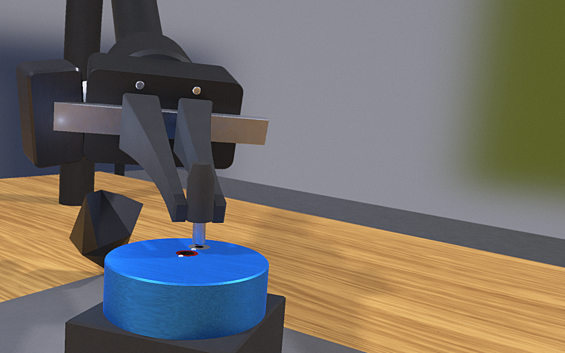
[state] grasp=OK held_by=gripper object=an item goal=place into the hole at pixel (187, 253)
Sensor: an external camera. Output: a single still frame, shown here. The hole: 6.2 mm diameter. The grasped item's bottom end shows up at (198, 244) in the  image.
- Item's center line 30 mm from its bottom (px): (200, 175)
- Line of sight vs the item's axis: 72°
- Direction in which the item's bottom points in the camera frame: [-0.06, 0.98, 0.20]
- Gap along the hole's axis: 4.2 mm
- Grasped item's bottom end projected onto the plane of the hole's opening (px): (198, 253)
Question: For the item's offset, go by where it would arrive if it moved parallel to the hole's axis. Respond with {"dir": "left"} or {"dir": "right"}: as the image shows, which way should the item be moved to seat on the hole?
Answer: {"dir": "left"}
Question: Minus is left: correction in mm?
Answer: -4.8 mm
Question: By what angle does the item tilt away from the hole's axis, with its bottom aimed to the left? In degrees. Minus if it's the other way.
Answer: -1
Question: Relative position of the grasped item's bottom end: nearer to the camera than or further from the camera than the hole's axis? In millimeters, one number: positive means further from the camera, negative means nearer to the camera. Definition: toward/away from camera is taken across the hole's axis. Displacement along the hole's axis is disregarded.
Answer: +0.5
